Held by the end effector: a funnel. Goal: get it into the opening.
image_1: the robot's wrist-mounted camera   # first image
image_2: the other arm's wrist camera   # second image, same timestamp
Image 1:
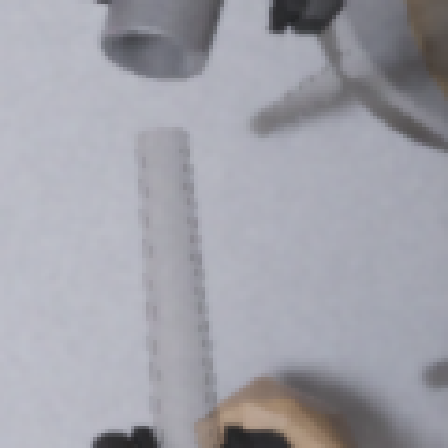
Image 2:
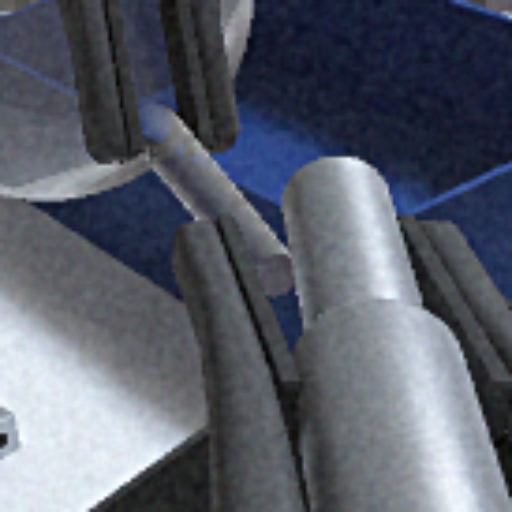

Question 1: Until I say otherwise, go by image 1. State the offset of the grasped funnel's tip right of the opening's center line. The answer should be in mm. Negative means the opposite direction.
3.5

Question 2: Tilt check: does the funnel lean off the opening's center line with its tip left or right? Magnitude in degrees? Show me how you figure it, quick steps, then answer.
Tip at (161, 135)
30 mm back along its center line: (183, 392)
If it were straight, that would be at (92, 377)
The difference has a component of 91.4 px right
At about 9.35 px/mm, that's 91.4 / 9.35 = 9.8 mm
Its back end leans asin(9.8 / 30) = 19° that way, so its tip points left
Answer: Left, 19°

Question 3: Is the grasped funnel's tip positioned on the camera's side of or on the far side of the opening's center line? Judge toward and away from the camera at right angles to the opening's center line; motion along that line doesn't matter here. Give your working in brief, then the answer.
Image 1: tip at (161, 135), opening at (151, 56)
Image 2: tip at (275, 275), opening at (335, 200)
Let g be the gap along the axis, d the offset away from image 1's camera, and s the offset to the right in image 1
s ≈ 3.5 mm
In image 1 it looks 8.4 mm out along the axis: 0.9 g + 0.44 d = 8.4
In image 2 it looks -7.2 mm out along the axis: 0.49 g - 0.79 d + 0.37 s = -7.2
Solving: g = 3.1 mm, d = 12.7 mm
Answer: Far side

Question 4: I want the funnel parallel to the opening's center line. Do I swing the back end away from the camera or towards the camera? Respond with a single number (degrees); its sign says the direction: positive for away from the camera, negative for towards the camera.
-4
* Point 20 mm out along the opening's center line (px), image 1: (102, 222)
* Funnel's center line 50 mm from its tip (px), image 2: (132, 102)
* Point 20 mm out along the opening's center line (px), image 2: (316, 123)
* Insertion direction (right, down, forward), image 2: [-0.14, 0.41, -0.90]
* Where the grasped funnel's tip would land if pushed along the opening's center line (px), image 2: (278, 289)
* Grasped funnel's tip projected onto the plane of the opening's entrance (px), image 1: (168, 111)

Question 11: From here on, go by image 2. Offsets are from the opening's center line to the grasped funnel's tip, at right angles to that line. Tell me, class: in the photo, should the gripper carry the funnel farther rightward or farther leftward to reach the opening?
It should carry it farther rightward.

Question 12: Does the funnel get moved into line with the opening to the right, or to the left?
right
